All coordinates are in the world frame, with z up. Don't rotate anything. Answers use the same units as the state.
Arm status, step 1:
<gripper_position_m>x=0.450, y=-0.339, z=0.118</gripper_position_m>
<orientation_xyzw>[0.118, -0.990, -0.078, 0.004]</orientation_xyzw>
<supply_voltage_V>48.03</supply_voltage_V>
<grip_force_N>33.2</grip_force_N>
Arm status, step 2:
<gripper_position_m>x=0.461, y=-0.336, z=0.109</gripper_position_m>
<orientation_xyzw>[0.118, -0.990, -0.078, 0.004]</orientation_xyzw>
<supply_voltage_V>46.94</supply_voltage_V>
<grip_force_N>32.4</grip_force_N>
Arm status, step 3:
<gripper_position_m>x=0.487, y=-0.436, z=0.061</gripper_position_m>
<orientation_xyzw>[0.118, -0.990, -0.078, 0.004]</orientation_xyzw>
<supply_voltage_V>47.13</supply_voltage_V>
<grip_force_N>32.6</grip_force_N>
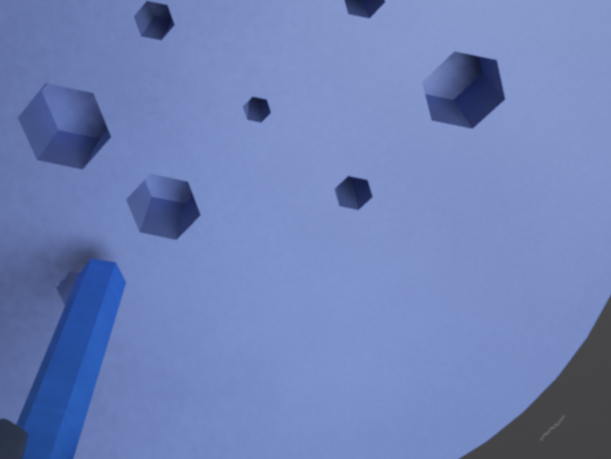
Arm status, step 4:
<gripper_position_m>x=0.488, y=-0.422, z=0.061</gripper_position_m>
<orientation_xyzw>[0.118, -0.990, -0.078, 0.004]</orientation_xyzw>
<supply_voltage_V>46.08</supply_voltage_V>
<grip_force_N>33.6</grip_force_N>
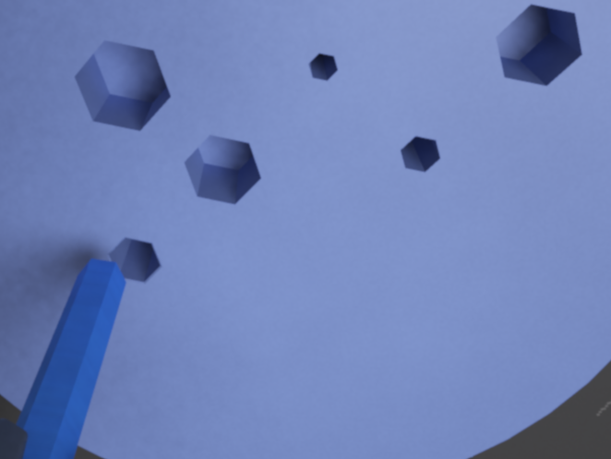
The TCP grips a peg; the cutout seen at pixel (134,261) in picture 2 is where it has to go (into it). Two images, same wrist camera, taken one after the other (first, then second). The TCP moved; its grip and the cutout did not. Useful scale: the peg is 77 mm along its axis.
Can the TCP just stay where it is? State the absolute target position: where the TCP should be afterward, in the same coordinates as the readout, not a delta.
x=0.488, y=-0.422, z=0.061

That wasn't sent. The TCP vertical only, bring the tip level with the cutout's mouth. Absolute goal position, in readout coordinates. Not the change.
x=0.488, y=-0.422, z=0.051
